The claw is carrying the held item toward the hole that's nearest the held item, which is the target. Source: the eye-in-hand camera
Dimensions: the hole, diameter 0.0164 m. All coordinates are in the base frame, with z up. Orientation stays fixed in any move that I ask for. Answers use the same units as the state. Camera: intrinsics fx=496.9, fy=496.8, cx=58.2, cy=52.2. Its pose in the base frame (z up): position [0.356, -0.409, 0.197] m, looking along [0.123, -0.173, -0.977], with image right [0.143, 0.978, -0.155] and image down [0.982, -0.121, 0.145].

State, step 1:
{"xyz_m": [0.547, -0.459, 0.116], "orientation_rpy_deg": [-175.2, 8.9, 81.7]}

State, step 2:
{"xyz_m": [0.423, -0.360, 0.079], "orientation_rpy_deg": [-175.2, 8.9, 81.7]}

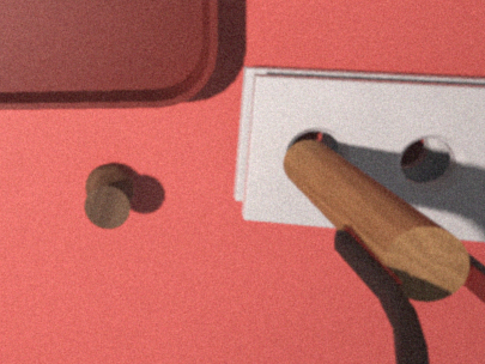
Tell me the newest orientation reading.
[-175.2, 8.9, 81.7]

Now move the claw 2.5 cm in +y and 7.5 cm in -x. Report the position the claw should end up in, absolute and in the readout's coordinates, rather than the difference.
[0.348, -0.335, 0.079]

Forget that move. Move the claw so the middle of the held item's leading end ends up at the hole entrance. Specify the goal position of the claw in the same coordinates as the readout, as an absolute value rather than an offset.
[0.422, -0.356, 0.076]
